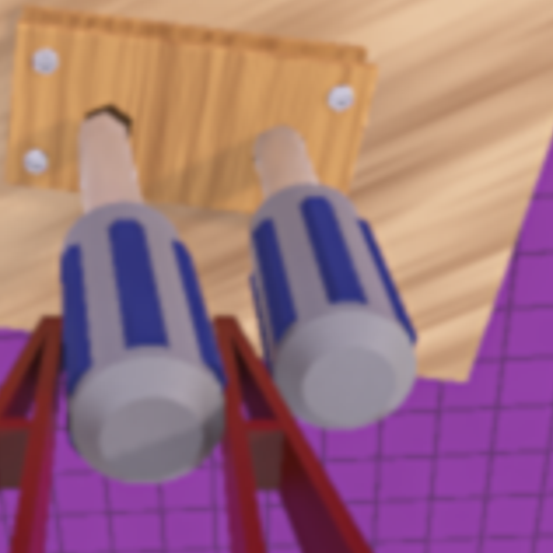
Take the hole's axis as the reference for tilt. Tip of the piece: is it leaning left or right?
Left.
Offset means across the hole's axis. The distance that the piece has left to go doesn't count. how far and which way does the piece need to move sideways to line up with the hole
1.0 mm right
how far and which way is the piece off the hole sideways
1.0 mm left
